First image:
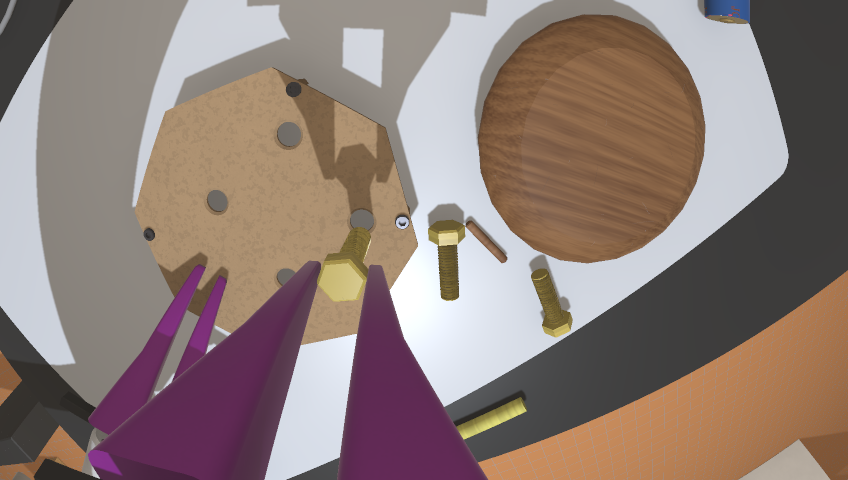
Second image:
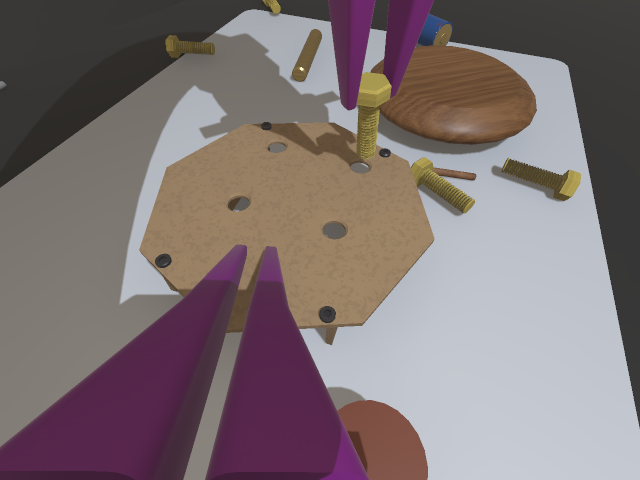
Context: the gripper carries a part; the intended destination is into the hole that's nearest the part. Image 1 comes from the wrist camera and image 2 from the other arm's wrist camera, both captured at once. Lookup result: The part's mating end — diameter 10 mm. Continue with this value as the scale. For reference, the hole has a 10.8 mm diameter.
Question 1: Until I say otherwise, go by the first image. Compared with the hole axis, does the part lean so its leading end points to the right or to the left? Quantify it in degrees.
4° right
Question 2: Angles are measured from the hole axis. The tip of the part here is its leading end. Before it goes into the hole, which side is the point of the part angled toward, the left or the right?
It's angled toward the right.
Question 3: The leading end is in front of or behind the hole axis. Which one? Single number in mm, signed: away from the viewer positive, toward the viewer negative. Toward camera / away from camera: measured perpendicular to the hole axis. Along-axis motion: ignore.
3
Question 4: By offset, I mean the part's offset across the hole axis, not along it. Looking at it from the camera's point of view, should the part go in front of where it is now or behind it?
front
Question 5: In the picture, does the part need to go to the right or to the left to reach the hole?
It needs to go to the left.
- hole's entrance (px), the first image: x=361, y=222
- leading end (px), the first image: x=359, y=237
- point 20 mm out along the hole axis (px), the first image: x=357, y=239
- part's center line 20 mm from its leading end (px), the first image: x=351, y=257
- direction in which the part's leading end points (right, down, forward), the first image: [0.02, -0.38, 0.92]
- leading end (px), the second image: x=365, y=153
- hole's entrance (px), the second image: x=360, y=165
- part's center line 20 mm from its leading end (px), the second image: x=368, y=120
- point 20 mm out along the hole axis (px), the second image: x=364, y=134
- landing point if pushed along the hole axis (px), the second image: x=363, y=168
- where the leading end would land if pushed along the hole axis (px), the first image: x=362, y=228
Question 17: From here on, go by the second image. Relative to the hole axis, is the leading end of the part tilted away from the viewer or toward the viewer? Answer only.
away
